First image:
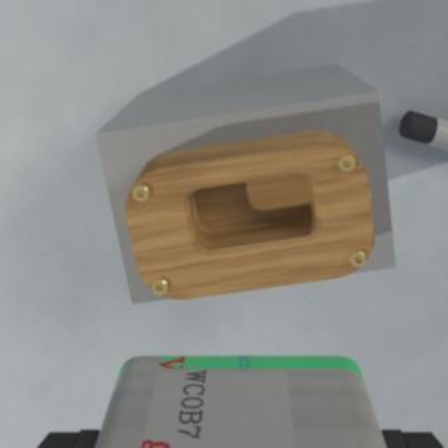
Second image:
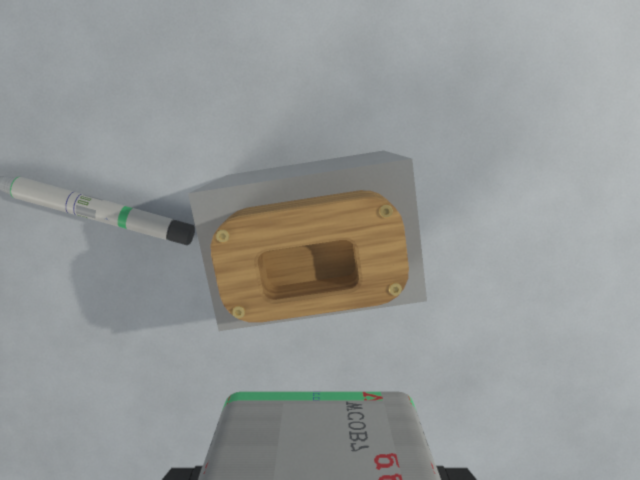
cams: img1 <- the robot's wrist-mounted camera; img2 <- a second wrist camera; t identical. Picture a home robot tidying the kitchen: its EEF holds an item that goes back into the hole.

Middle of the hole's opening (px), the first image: (253,214)
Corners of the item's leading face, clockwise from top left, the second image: (229,392), (409,392), (405,466), (232,466)

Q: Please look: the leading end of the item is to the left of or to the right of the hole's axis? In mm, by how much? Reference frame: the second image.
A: Right, 3.4 mm

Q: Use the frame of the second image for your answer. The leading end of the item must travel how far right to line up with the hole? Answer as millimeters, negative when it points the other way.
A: -3.4
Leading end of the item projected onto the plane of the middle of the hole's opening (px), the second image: (318,280)
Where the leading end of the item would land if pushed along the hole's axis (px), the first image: (240,202)
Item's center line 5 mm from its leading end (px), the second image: (319,450)
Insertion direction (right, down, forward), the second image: [0.00, -0.23, 0.97]

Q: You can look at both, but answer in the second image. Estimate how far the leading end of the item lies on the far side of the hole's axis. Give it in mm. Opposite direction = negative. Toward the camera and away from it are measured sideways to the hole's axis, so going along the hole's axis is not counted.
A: 3.2

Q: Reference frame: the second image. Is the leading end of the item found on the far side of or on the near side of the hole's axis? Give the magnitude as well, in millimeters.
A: Far side, 3.2 mm
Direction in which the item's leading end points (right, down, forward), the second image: [0.00, -0.23, 0.97]
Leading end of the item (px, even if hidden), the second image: (319,430)
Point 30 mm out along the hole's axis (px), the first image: (256,265)
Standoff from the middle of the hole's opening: 78.4 mm

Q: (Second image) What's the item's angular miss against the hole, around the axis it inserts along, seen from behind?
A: 9 degrees clockwise
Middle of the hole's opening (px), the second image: (308,271)
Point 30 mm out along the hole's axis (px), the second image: (306,304)

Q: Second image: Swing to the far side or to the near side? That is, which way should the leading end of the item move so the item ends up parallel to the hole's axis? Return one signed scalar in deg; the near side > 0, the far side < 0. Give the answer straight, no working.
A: 0
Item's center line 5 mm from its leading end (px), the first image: (240,432)
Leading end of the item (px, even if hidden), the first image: (240,405)
